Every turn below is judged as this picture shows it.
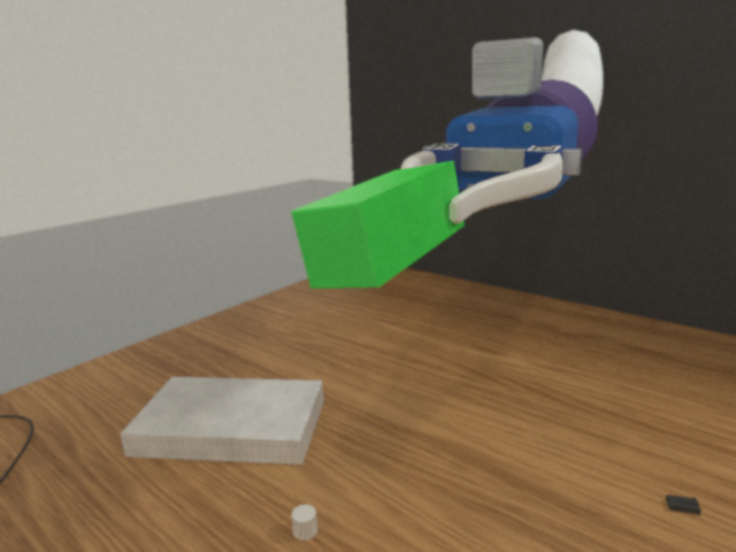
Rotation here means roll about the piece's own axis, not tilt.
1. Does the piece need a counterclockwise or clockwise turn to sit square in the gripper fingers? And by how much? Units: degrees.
10° clockwise

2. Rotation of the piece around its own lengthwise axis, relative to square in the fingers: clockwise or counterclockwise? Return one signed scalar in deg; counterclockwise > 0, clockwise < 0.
10
